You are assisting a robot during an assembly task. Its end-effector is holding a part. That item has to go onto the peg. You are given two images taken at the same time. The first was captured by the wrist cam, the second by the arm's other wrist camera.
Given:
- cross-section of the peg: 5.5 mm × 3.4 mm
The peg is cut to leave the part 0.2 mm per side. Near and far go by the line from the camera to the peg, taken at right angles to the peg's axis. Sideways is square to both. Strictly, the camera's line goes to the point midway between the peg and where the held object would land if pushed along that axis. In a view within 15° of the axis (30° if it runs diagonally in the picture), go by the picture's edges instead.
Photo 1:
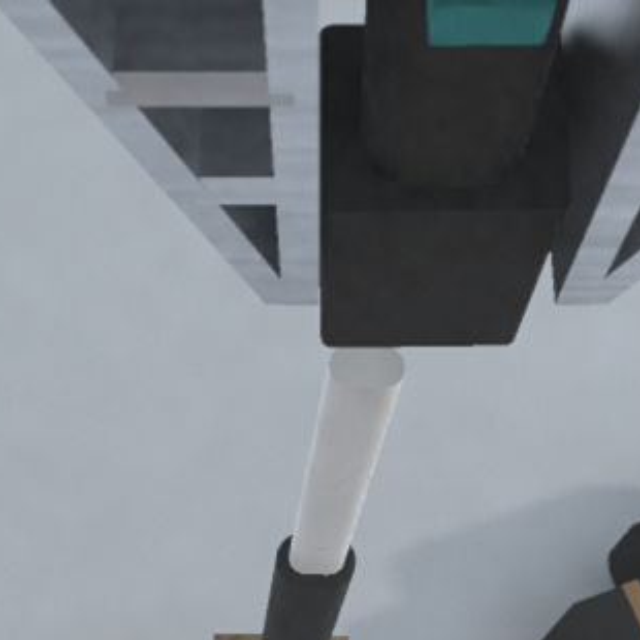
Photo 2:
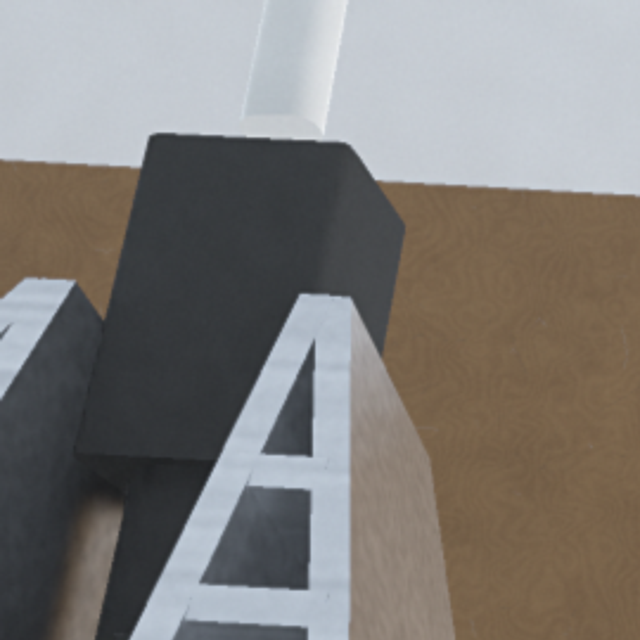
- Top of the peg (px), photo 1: [366, 365]
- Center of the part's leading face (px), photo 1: [415, 271]
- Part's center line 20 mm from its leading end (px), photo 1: [440, 130]
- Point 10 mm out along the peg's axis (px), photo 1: [384, 297]
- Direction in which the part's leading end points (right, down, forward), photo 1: [0.00, 0.23, 0.97]
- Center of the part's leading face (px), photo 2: [283, 180]
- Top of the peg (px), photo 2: [281, 131]
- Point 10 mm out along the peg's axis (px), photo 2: [258, 250]
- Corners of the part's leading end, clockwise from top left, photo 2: [144, 129], [351, 139], [410, 226], [221, 217]
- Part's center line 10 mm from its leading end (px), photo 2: [254, 318]
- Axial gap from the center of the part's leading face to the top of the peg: 7.1 mm
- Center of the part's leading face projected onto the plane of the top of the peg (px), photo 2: [299, 95]
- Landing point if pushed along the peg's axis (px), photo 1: [401, 321]
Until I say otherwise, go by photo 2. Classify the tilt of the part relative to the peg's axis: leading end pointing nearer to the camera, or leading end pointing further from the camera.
Nearer
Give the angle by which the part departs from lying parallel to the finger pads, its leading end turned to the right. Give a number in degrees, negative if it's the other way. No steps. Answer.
0
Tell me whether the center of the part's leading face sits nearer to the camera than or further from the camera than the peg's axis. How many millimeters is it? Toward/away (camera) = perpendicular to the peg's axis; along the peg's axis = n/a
4.4 mm nearer
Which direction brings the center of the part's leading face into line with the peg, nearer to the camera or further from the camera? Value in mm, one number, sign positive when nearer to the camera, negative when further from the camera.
-4.4
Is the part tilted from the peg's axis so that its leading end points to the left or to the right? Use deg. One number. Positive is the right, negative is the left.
1
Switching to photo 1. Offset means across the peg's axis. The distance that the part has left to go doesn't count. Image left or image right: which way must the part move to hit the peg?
Image left
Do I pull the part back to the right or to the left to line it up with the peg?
left
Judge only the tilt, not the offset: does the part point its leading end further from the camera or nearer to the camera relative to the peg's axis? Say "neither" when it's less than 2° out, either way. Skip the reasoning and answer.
Further
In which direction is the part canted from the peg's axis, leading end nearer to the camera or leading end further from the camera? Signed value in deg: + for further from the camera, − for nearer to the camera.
9
